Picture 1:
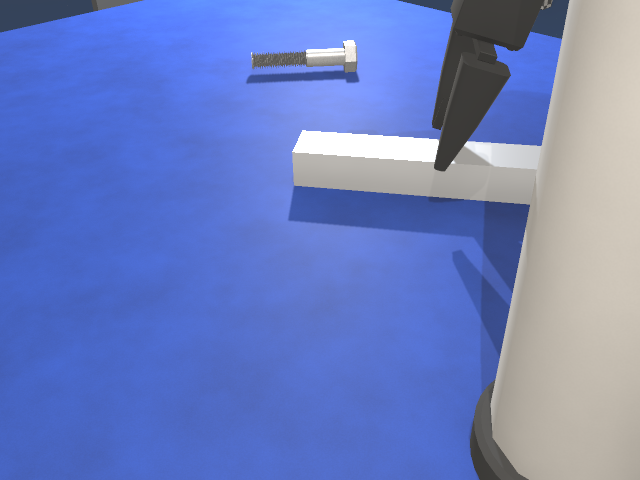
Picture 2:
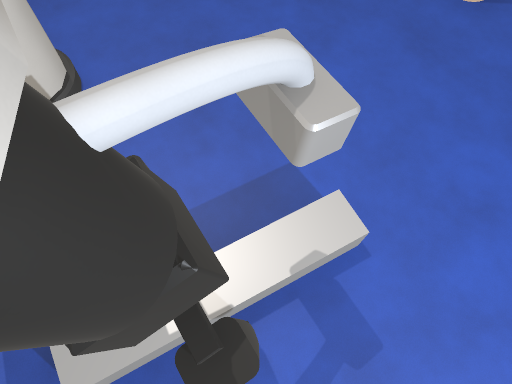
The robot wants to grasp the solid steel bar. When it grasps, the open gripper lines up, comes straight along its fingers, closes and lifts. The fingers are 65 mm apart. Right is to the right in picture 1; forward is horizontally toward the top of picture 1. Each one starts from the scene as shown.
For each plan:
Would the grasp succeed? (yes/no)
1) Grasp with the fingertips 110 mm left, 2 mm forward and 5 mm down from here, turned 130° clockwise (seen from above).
no
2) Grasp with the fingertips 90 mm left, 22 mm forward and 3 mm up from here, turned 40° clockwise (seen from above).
no
